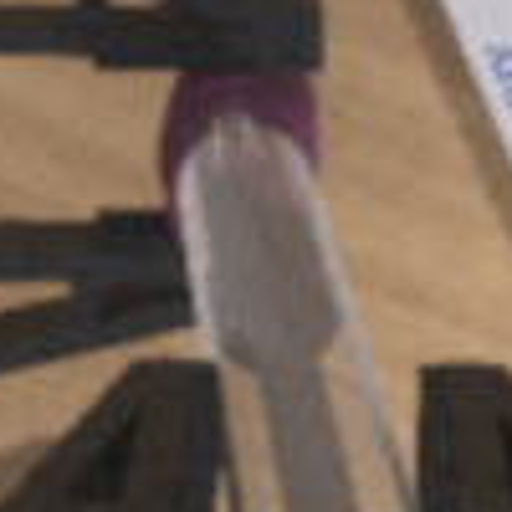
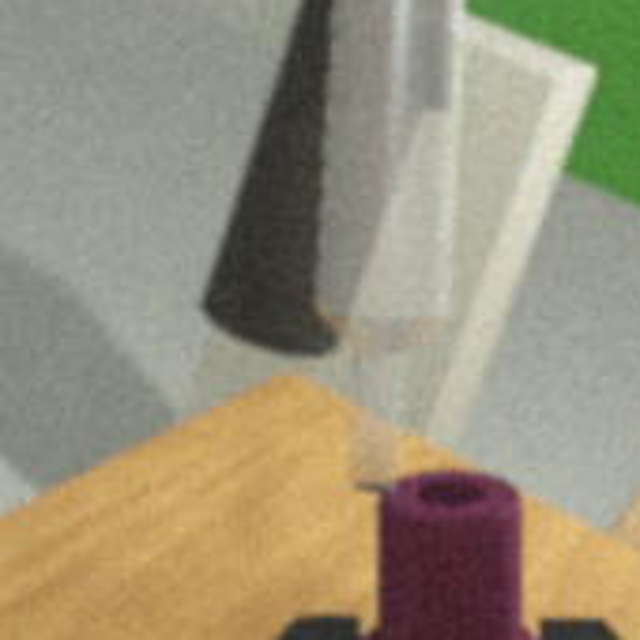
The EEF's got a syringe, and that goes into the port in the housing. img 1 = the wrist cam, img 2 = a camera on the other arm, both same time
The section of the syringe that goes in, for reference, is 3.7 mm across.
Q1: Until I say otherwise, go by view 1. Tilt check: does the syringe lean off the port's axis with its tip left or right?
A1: left

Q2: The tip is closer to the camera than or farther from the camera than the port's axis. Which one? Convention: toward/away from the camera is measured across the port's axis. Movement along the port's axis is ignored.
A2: closer

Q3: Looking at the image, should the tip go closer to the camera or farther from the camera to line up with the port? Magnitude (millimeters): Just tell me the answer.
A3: farther, 5.5 mm

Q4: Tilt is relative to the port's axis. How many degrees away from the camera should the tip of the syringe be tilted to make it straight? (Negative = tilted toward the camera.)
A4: 2°
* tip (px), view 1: [231, 129]
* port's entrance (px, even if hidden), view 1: [231, 201]
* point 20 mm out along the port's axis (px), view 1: [218, 296]
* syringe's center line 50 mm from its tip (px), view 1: [306, 445]
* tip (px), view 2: [372, 487]
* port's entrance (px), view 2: [450, 492]
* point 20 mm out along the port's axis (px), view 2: [452, 212]
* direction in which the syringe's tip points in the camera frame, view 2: [-0.05, 1.00, -0.08]
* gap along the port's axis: 0.3 mm
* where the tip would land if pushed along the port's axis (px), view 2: [372, 492]
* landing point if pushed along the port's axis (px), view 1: [231, 128]
